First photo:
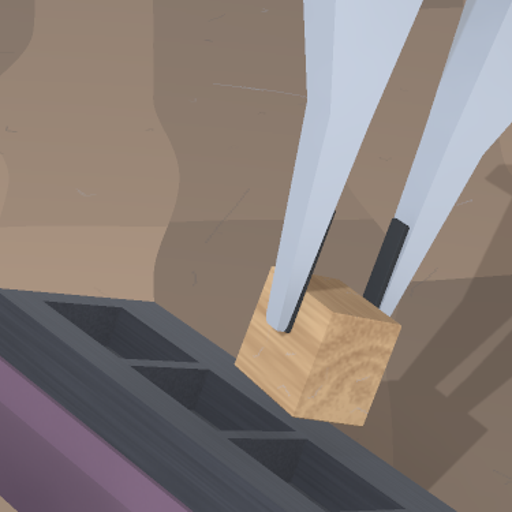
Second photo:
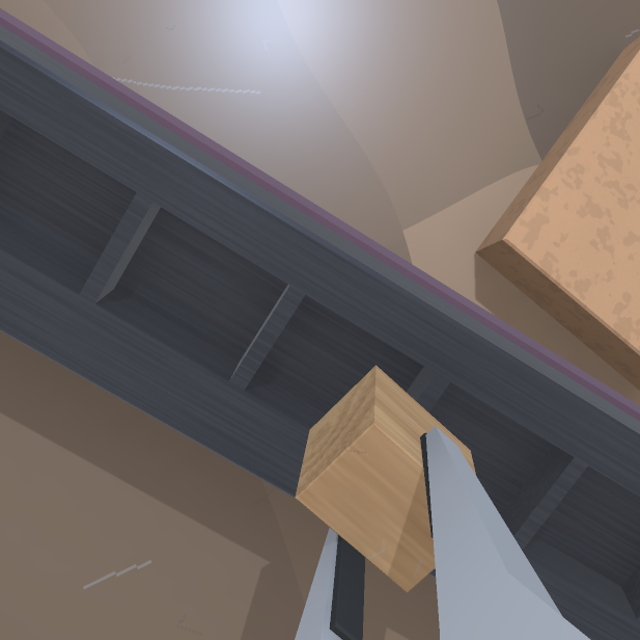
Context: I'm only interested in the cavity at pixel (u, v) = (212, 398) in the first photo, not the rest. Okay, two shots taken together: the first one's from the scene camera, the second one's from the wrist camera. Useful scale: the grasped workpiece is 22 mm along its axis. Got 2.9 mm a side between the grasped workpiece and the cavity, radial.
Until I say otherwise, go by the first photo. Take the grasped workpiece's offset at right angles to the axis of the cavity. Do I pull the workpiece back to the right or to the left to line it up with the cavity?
left

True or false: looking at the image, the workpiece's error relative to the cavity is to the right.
True

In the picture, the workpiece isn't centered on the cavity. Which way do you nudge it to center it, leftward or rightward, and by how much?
Leftward, 15.8 mm

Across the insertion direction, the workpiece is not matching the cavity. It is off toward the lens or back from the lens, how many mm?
Toward the lens, 14.1 mm.

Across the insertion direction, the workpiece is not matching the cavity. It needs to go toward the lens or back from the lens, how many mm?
Back from the lens, 14.1 mm.
